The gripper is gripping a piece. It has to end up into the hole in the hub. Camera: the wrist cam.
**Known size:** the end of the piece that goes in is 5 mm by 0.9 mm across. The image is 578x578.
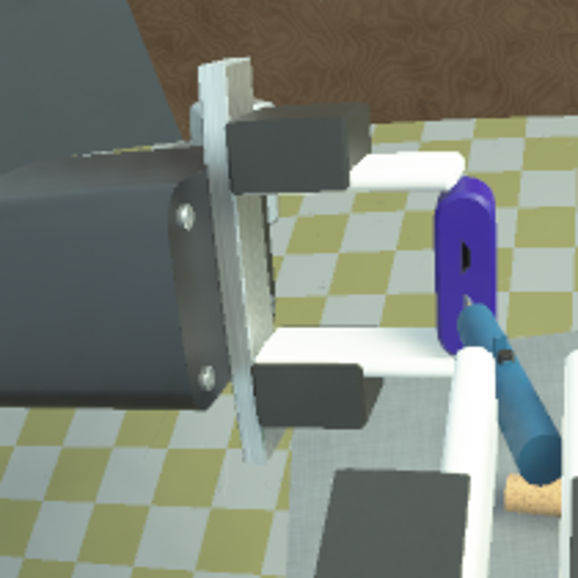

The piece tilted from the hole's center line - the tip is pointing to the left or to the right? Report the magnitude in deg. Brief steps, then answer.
Tip at (465, 303)
50 mm back along its center line: (532, 437)
If it were straight, that would be at (456, 438)
The difference has a component of 75.1 px to the right
At about 8.08 px/mm, that's 75.1 / 8.08 = 9.3 mm
Its back end leans asin(9.3 / 50) = 11° that way, so its tip points to the left
Answer: Left, 11°

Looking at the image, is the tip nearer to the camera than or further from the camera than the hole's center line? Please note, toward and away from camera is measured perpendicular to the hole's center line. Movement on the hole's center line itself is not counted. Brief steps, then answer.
Tip at (465, 303), hole at (465, 257)
Gap along the axis ≈ 23.1 mm
Pushed straight in, it lands at (468, 264)
Its miss has a component of 7.1 px further from the camera
Scale that way ≈ 4.84 px/mm
Offset = 7.1 / 4.84 = 1.5 mm
Answer: Further
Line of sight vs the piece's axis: 22°
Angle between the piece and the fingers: 28°
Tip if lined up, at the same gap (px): (462, 295)
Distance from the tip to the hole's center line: 1.6 mm
